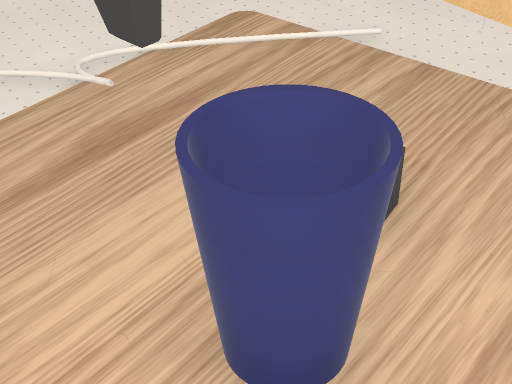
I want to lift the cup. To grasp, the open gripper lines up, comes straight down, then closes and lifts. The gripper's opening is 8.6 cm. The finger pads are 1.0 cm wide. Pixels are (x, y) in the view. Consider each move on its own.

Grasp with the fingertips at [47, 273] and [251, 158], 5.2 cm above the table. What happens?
A finger catches its edge, and pushes it aside.

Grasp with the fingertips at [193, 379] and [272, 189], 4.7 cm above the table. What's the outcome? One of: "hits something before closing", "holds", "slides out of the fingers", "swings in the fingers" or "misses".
hits something before closing

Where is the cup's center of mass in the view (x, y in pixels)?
[286, 255]

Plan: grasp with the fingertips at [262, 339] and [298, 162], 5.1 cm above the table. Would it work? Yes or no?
Yes

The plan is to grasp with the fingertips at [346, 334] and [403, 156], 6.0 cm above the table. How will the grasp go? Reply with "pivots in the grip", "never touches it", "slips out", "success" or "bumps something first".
slips out

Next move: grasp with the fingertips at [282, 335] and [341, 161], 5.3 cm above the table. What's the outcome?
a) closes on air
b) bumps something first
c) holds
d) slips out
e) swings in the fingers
c
